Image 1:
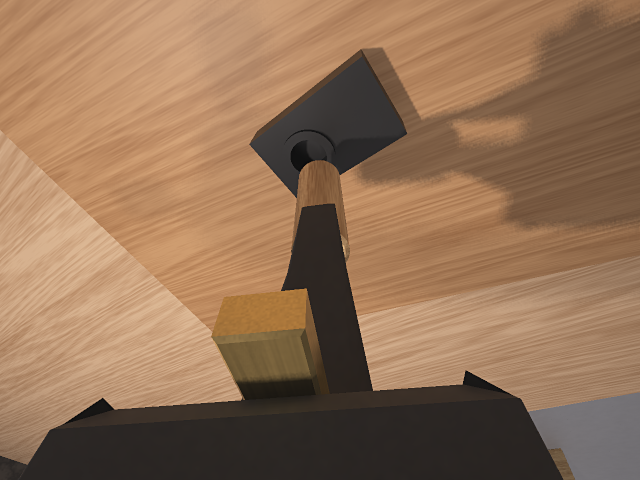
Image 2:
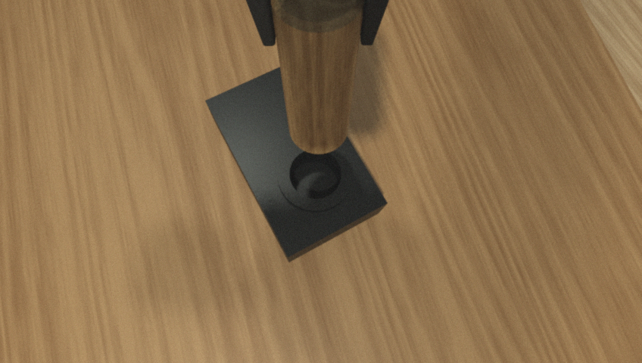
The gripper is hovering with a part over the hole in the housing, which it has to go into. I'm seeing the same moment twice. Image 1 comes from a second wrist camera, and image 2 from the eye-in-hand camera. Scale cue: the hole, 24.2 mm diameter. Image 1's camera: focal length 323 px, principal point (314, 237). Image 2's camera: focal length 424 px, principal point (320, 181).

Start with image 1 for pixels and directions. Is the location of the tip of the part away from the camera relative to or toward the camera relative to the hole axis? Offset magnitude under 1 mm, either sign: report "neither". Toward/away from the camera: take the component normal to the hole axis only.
toward

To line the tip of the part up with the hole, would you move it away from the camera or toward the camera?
away

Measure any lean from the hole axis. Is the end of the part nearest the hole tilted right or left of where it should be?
left

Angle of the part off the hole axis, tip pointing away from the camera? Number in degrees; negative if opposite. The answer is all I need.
4.5

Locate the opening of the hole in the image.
(308, 157)

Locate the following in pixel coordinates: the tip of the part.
(319, 178)

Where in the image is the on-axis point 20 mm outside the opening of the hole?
(305, 172)

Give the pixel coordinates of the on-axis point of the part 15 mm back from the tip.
(319, 190)

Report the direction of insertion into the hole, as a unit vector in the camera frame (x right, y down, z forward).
[0.09, -0.63, 0.77]

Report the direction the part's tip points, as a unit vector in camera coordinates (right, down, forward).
[0.01, -0.58, 0.82]

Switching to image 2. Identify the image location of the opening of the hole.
(315, 173)

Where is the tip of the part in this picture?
(318, 129)

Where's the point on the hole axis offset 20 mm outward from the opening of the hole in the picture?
(317, 159)

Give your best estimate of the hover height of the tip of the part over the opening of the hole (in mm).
29.7 mm

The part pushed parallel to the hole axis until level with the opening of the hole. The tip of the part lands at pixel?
(315, 154)

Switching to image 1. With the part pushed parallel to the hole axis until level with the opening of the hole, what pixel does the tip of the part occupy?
(322, 156)

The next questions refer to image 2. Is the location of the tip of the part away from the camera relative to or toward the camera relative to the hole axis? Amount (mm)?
away, 9.5 mm

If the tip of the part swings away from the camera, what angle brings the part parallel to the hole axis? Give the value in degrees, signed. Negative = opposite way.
4.9

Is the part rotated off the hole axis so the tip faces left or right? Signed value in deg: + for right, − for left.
3.6
